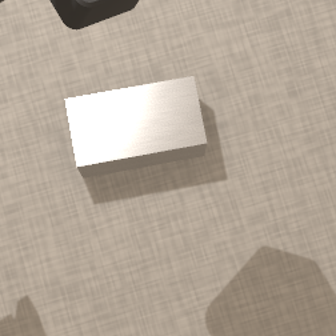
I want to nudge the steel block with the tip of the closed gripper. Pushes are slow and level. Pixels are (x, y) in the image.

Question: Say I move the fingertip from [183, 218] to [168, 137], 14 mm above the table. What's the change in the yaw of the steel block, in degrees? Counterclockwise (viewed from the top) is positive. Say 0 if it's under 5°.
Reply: 27
